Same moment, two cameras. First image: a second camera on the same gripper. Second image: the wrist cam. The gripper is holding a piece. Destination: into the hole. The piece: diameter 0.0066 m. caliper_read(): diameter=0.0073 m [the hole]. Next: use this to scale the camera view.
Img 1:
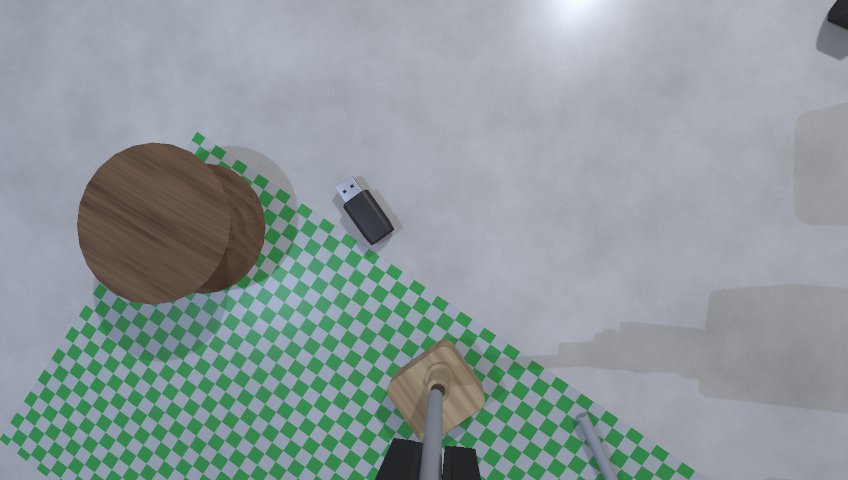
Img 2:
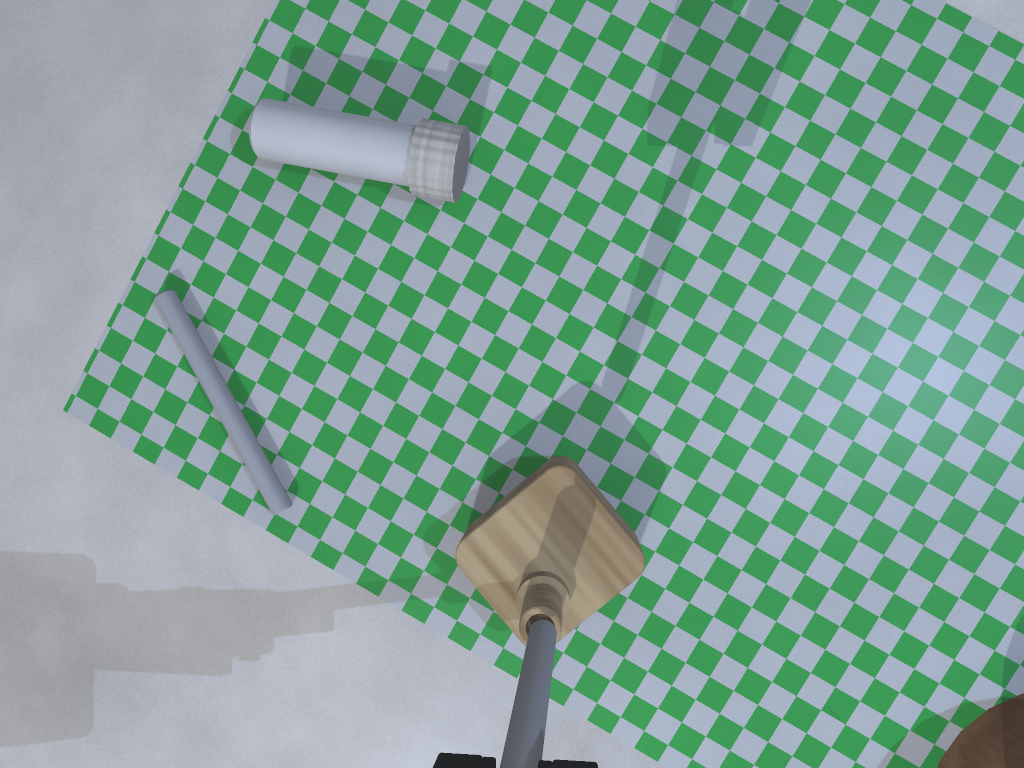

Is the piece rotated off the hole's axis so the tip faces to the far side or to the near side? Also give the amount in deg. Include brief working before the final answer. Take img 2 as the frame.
If it were straight, the piece would be seen about 21° from end-on
It's seen about 22° from end-on
Its tail end leans 22 - 21 = 1° to the far side, so its tip points to the near side
Answer: 1 deg to the near side

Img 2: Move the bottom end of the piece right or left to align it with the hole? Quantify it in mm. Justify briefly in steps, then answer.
Tip at (543, 632), hole at (540, 628)
Gap along the axis ≈ 4.4 mm
Pushed straight in, it lands at (543, 625)
Its miss has a component of 3.3 px right
Scale that way ≈ 4.06 px/mm
Offset = 3.3 / 4.06 = 0.8 mm
Answer: 0.8 mm left

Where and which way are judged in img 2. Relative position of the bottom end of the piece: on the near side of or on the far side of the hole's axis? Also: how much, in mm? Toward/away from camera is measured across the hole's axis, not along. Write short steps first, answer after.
Img 2: tip at (543, 632), hole at (540, 628)
Img 1: tip at (435, 396), hole at (437, 391)
Let g be the gap along the axis, d the offset away from img 2's camera, and s the offset to the right in img 2
s ≈ 0.8 mm
In img 2 it looks 0.8 mm out along the axis: 0.36 g + 0.93 d - 0.01 s = 0.8
In img 1 it looks 2.2 mm out along the axis: 0.34 g - 0.94 d - 0.02 s = 2.2
Solving: g = 4.3 mm, d = -0.8 mm
Answer: 0.8 mm to the near side

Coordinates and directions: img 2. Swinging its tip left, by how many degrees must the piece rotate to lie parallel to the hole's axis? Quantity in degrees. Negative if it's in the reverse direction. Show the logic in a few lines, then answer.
Tip at (543, 632)
50 mm back along its center line: (523, 747)
If it were straight, that would be at (533, 743)
The difference has a component of 9.3 px left
At about 5.83 px/mm, that's 9.3 / 5.83 = 1.6 mm
Its tail end leans asin(1.6 / 50) = 2° that way, so its tip points right
Answer: 2

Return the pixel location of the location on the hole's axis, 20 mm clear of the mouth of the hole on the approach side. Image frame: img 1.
(435, 408)

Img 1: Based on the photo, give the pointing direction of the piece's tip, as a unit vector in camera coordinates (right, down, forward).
[0.04, 0.03, 1.00]

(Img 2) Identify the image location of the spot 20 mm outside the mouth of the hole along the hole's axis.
(536, 662)

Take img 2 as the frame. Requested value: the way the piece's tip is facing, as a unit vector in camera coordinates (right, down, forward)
[0.11, -0.06, 0.99]

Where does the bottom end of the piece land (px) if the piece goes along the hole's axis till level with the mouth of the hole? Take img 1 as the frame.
(435, 392)
